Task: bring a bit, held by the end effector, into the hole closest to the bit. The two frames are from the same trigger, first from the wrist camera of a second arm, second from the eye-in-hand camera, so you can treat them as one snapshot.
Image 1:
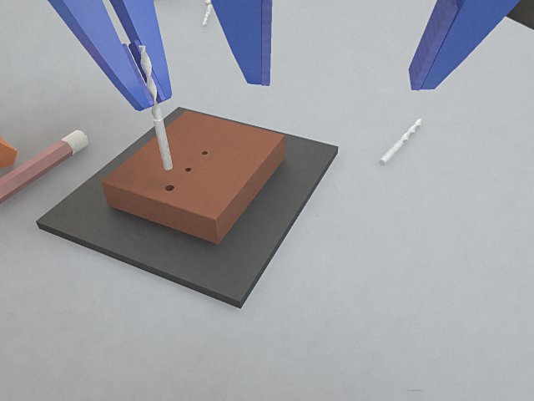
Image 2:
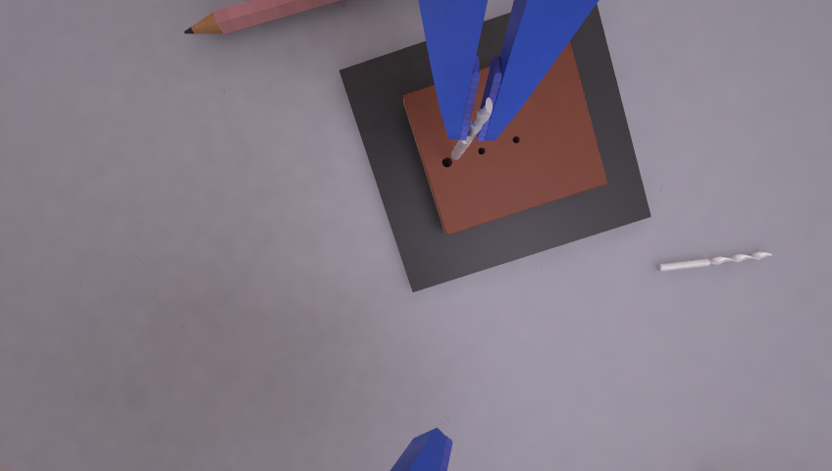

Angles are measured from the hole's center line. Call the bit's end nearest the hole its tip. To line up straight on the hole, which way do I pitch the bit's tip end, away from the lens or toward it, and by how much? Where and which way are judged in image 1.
Away from the lens, 7°
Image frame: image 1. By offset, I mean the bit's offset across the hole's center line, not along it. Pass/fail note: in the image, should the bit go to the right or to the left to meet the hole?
To the left
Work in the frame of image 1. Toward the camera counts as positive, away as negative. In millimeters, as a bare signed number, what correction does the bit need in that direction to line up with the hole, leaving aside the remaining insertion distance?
2.9
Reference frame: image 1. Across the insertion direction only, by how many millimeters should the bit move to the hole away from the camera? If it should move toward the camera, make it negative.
-2.9 mm
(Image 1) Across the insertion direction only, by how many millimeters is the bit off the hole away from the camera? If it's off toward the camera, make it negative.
+2.9 mm
